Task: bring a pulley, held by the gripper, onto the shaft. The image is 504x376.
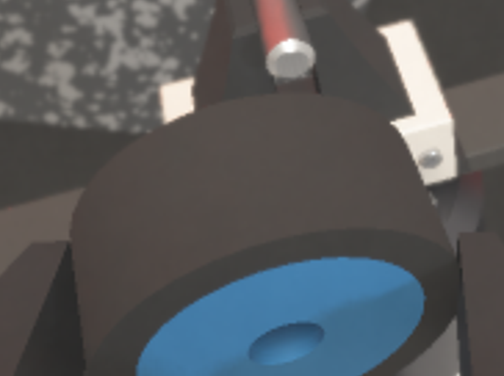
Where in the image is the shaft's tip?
[292, 64]
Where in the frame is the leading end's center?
[248, 207]
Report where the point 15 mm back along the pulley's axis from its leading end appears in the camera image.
[279, 318]
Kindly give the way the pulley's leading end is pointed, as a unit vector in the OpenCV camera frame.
[-0.31, -0.72, 0.62]
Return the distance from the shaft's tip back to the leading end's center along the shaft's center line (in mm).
29 mm
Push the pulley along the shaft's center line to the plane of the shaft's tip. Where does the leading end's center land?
[220, 59]
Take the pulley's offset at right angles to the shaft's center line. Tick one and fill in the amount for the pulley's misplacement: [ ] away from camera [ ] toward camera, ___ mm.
Toward camera, 4 mm
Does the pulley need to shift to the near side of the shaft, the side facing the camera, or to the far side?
far
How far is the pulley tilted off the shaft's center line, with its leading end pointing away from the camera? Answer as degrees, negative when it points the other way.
-9.0
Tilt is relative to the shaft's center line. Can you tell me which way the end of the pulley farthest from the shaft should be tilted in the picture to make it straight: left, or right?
Left
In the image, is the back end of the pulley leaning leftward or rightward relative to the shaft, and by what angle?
Rightward, 3.3°
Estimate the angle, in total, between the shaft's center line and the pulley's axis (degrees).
9.6°
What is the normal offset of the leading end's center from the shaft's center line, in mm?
10 mm
